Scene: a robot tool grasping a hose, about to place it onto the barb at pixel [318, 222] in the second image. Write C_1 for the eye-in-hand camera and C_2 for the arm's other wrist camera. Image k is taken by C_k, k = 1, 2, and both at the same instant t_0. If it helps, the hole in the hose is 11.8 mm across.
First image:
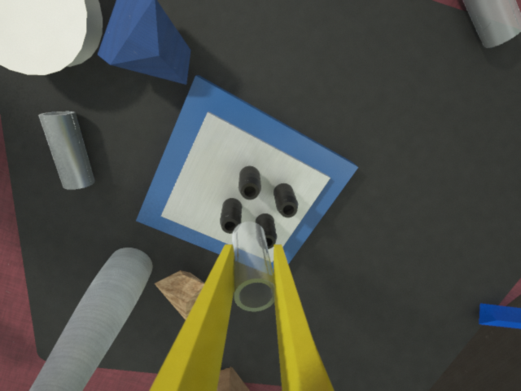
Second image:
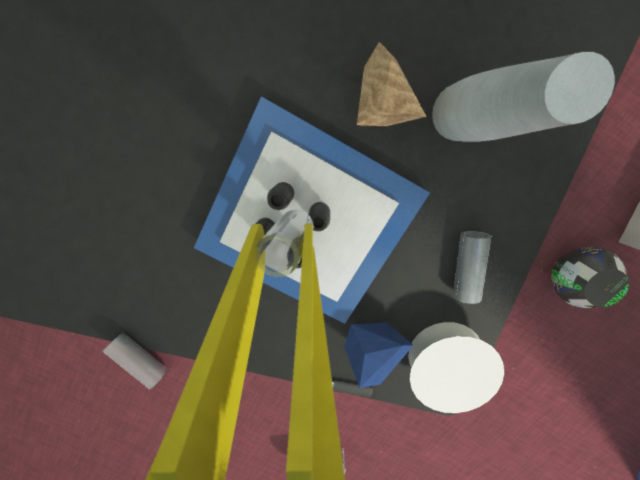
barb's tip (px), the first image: [230, 226]
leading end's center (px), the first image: [248, 235]
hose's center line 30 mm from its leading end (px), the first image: [253, 278]
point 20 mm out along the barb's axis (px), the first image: [227, 250]
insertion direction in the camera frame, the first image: [-0.04, -0.42, 0.91]
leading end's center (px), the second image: [296, 226]
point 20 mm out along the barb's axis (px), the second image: [315, 234]
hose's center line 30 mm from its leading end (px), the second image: [282, 248]
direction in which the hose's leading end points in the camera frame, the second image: [0.10, -0.30, 0.95]
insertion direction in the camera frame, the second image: [0.04, -0.30, 0.95]
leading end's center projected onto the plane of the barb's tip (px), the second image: [298, 221]
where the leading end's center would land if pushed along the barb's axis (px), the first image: [248, 226]

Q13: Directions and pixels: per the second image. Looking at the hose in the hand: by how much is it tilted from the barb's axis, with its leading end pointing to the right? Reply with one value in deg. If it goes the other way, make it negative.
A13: 4

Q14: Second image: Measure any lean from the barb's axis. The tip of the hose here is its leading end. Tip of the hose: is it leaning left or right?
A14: Right.

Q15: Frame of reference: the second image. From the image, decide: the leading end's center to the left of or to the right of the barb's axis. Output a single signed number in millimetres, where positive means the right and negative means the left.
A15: -9.3

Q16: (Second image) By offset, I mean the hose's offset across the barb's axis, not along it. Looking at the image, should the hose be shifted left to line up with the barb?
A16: No
